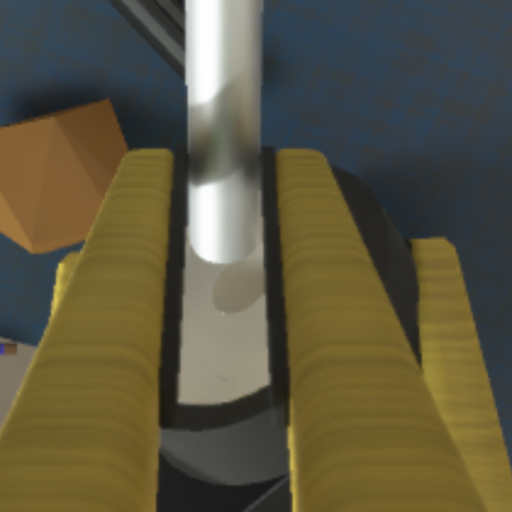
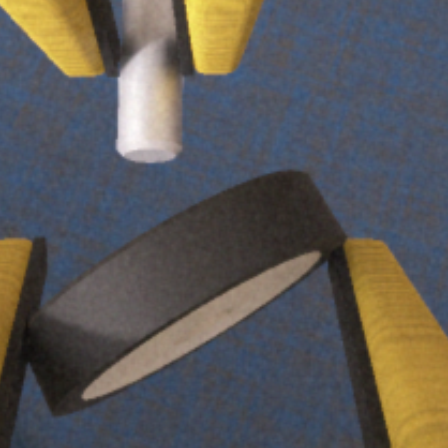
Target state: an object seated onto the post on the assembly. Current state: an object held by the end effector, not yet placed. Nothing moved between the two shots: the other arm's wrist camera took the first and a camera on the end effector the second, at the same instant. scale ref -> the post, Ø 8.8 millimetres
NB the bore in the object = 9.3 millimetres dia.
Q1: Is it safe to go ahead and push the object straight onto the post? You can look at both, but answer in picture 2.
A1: Not yet. Swing the object's rear end 29 degrees left and 2 degrees farther from the camera, pivoting on its leading end. Move the object 2.7 mm left and 4.7 mm closer to the camera. Then guide it straight on.
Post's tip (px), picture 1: (224, 242)
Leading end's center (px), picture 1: (241, 283)
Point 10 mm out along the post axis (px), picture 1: (224, 299)
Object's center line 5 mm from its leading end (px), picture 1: (259, 306)
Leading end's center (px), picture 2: (168, 256)
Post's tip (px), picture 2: (149, 155)
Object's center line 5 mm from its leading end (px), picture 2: (186, 291)
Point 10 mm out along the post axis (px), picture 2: (148, 232)
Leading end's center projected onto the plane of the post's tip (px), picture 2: (169, 165)
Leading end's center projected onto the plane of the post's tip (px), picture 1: (242, 213)
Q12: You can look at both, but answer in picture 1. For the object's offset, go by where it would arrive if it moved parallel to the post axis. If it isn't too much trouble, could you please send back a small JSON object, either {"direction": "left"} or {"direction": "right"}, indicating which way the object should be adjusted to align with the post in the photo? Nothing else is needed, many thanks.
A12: {"direction": "left"}
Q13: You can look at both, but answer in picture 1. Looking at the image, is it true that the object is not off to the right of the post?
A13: No
